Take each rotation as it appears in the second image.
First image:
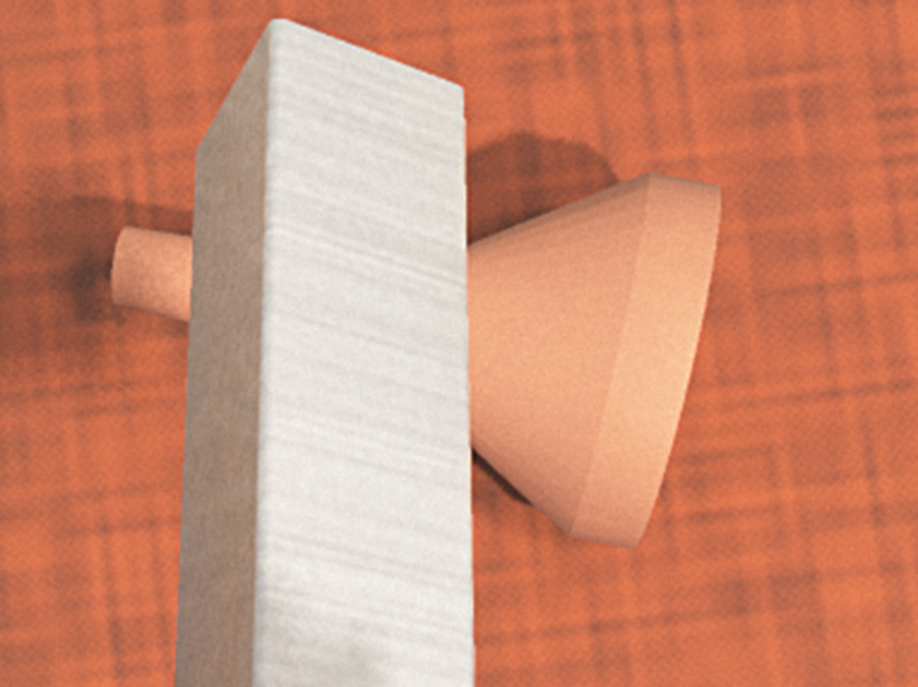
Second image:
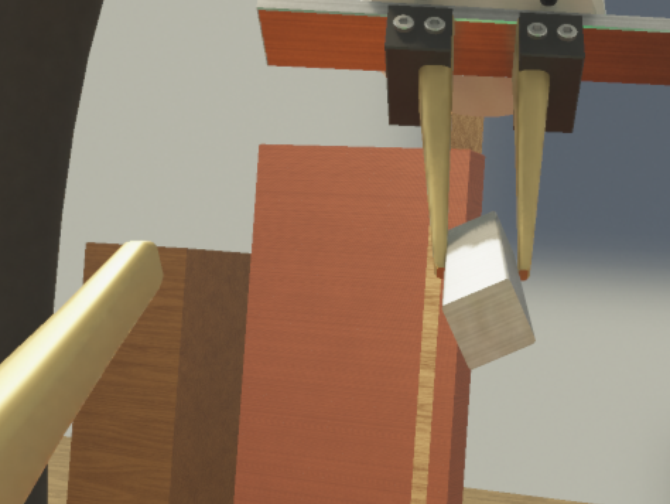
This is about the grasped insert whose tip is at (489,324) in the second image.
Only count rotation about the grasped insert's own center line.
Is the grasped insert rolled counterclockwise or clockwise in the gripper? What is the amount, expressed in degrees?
counterclockwise, 25°
